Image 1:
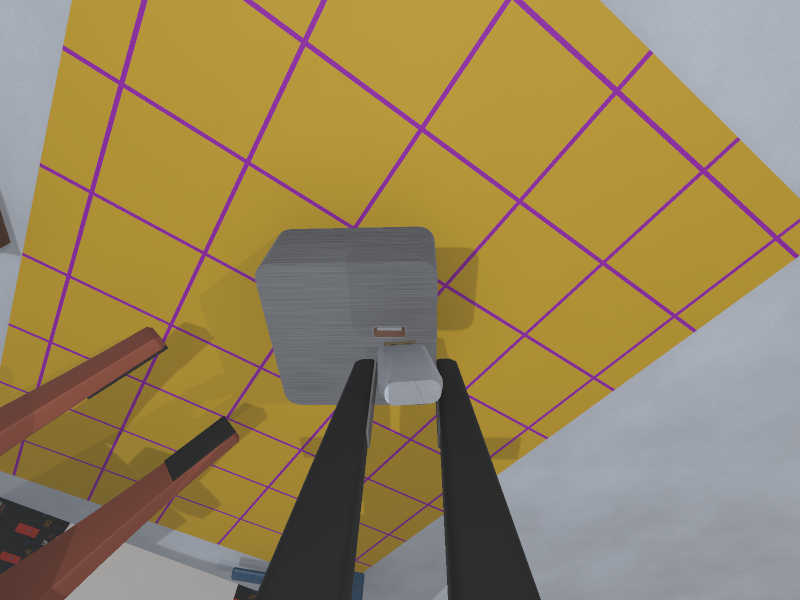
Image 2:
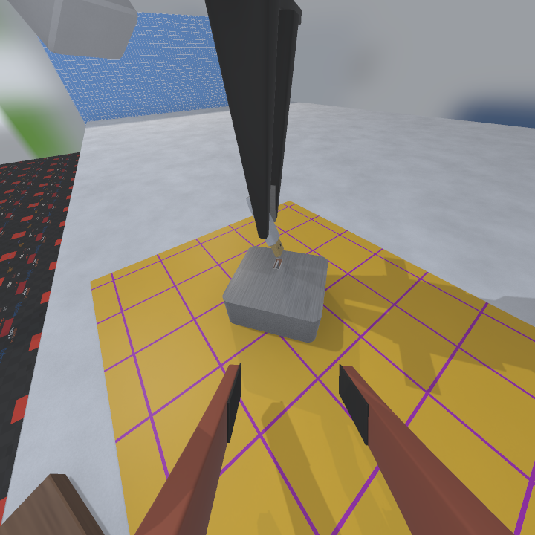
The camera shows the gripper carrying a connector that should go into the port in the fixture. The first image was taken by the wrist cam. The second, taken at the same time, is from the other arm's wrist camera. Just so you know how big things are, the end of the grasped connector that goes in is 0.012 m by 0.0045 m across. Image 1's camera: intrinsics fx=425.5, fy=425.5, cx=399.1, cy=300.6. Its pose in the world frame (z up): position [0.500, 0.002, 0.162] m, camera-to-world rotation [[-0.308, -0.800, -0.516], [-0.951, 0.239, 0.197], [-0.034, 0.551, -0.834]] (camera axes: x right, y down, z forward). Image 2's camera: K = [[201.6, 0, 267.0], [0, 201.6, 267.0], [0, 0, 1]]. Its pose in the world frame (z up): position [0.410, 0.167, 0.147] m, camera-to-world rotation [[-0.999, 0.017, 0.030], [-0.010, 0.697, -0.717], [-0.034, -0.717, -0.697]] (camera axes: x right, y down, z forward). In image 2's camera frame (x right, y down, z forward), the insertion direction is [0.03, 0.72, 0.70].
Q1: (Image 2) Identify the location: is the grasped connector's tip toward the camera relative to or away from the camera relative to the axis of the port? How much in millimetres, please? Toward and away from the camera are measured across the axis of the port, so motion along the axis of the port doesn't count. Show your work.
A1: Image 2: tip at (279, 253), port at (277, 263)
Image 1: tip at (399, 346), port at (389, 332)
Let g be the gap along the axis, d the offset away from image 2's camera, and s the offset to the right in image 2
s ≈ 1.7 mm
In image 2 it looks 8.8 mm out along the axis: 0.73 g + 0.68 d = 8.8
In image 1 it looks 4.4 mm across the axis (right is positive): 0.94 d + 0.35 s = 4.4
Solving: g = 8.3 mm, d = 4.0 mm
Answer: Away, 4.0 mm

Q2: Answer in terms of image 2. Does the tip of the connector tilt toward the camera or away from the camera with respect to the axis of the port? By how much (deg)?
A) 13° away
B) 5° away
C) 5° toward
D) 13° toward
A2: D

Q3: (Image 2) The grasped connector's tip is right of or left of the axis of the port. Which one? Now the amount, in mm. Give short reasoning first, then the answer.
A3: Tip at (279, 253), port at (277, 263)
Gap along the axis ≈ 8.3 mm
Pushed straight in, it lands at (279, 260)
Its miss has a component of 2.0 px right
Scale that way ≈ 1.17 px/mm
Offset = 2.0 / 1.17 = 1.7 mm
Answer: Right, 1.7 mm
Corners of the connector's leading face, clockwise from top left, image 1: (383, 342), (415, 340), (415, 351), (384, 353)
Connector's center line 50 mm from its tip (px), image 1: (412, 391)
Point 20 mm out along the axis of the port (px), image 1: (386, 366)
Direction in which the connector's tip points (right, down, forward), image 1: [-0.07, -0.12, 0.99]
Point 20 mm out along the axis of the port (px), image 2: (277, 244)
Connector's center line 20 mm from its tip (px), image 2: (270, 232)
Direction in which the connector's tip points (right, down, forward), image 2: [0.42, 0.79, 0.45]
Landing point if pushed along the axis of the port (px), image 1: (400, 333)
